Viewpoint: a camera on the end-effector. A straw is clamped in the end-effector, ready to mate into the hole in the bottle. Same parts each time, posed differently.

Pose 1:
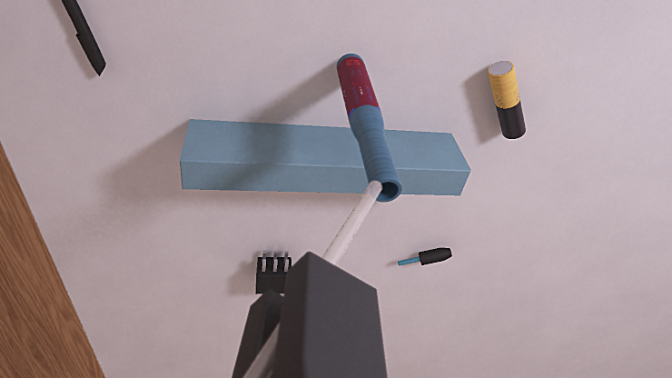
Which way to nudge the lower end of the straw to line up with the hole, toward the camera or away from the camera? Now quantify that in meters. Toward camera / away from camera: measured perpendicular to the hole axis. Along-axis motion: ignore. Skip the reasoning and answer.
away, 0.0052 m
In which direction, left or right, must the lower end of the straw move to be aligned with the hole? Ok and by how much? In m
right, 0.0033 m
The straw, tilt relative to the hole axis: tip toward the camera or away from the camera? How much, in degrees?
away, 19°
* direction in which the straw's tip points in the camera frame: [0.35, -0.42, 0.84]
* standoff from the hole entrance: 0.0014 m

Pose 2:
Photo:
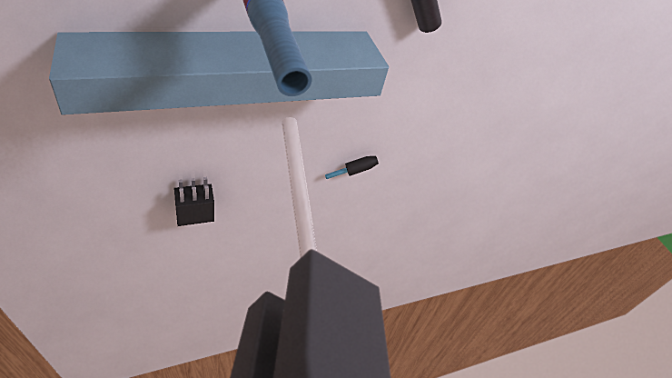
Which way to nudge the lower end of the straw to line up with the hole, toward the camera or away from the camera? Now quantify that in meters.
toward, 0.0051 m
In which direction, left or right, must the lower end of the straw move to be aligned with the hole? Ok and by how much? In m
right, 0.0062 m
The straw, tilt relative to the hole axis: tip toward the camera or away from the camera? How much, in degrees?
toward, 8°
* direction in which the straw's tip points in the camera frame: [-0.19, -0.82, 0.54]
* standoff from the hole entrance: 0.0116 m
